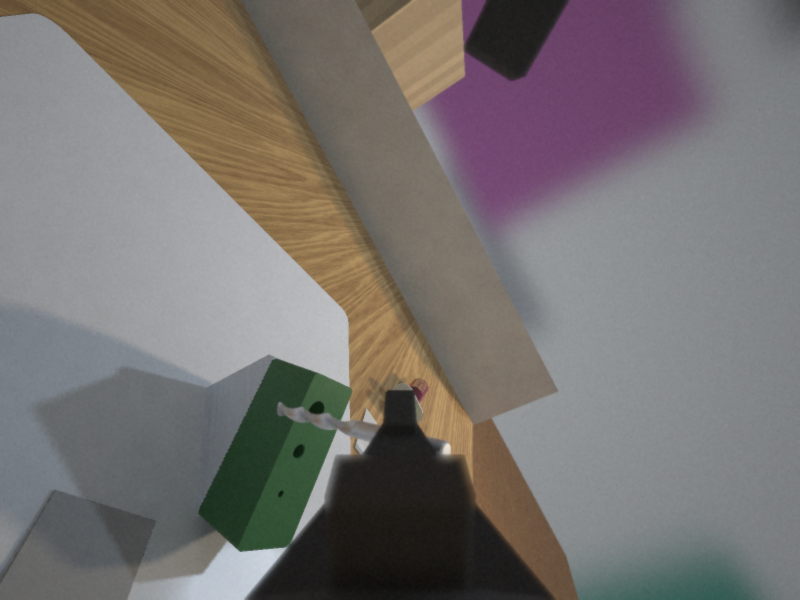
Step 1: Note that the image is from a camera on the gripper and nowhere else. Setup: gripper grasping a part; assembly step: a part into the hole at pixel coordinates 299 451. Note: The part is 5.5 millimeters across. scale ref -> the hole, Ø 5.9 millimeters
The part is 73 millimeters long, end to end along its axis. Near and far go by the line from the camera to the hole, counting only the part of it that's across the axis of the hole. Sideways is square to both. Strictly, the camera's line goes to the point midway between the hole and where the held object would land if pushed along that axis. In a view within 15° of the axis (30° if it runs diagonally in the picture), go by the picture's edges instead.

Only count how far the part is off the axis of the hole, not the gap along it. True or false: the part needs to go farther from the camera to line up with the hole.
True
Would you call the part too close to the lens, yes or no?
Yes
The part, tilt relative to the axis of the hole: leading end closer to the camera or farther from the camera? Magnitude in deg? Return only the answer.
Farther, 6 degrees
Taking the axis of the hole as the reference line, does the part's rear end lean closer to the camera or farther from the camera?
Closer
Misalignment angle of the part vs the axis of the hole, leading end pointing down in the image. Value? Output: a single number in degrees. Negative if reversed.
+6
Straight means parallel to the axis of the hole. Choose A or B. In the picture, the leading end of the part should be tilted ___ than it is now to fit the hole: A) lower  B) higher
B
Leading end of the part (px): (279, 409)
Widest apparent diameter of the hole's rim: 15 px
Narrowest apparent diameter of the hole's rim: 9 px
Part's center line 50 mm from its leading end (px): (380, 435)
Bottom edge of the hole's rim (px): (295, 458)
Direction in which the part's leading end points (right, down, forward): [-0.80, 0.02, 0.59]
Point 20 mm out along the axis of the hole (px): (331, 469)
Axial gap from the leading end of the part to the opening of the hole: 7.5 mm
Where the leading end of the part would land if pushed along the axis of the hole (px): (268, 403)
